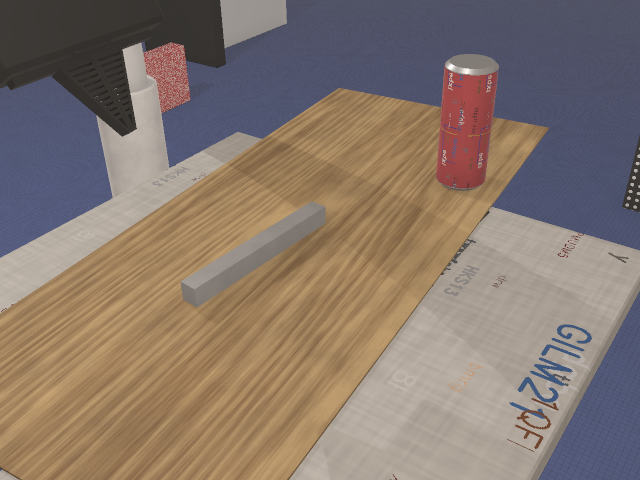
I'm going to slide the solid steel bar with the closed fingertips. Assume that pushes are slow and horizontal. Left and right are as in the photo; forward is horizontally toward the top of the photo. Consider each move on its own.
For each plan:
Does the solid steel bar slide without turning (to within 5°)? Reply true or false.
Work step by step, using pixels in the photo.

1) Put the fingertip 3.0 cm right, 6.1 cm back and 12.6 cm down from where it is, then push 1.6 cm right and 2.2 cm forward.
Center of mass: (259, 249)
Path: (175, 307) to (199, 290)
Looking along the push, its line passes 0.2 cm right of the center of mass.
That leaves almost no lever to turn it.
Answer: true

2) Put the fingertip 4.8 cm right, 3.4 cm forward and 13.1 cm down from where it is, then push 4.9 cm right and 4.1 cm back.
Center of mass: (259, 249)
Path: (212, 247) to (263, 272)
Looking along the push, its line passes 2.3 cm right of the center of mass.
Pushing on the right turns it counterclockwise.
Answer: false

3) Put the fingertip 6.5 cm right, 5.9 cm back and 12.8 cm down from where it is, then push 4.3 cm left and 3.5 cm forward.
Center of mass: (259, 249)
Path: (218, 306) to (173, 282)
Looking along the push, its line passes 8.5 cm left of the center of mass.
Pushing on the left turns it clockwise.
Answer: false

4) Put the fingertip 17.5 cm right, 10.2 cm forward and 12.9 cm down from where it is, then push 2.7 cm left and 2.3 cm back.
Center of mass: (259, 249)
Path: (347, 206) to (320, 218)
Looking along the push, its line passes 0.2 cm right of the center of mass.
That leaves almost no lever to turn it.
Answer: true

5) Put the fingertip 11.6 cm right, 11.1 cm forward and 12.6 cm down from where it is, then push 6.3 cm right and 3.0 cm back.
Center of mass: (259, 249)
Path: (288, 200) to (351, 214)
Looking along the push, its line passes 8.5 cm left of the center of mass.
Pushing on the left turns it clockwise.
Answer: false
